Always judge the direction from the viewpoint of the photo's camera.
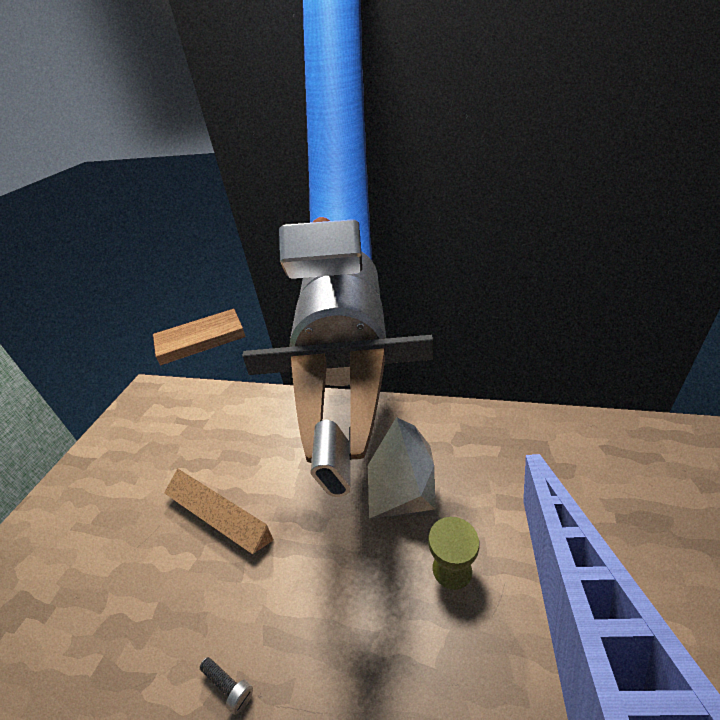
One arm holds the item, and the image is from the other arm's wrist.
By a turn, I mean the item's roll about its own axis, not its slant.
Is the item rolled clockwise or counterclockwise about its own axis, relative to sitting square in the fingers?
Counterclockwise
